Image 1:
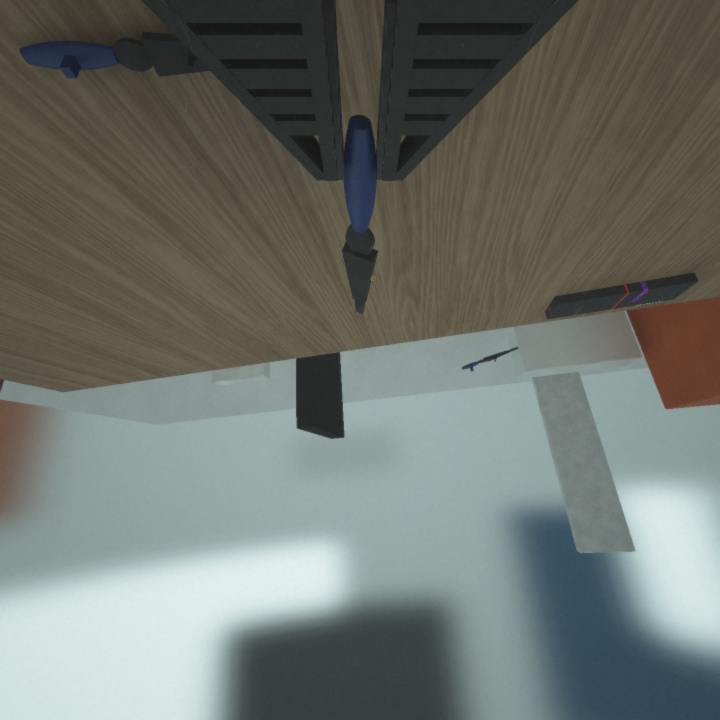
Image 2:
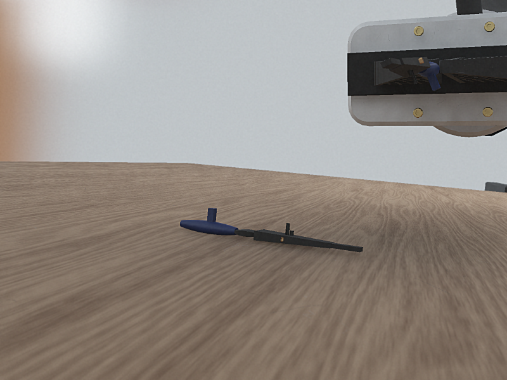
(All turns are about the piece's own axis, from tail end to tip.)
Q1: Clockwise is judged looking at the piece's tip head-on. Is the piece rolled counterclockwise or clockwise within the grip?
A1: Counterclockwise

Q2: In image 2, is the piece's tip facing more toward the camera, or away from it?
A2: Toward

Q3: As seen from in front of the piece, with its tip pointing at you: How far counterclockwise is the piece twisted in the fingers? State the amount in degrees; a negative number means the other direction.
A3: 23
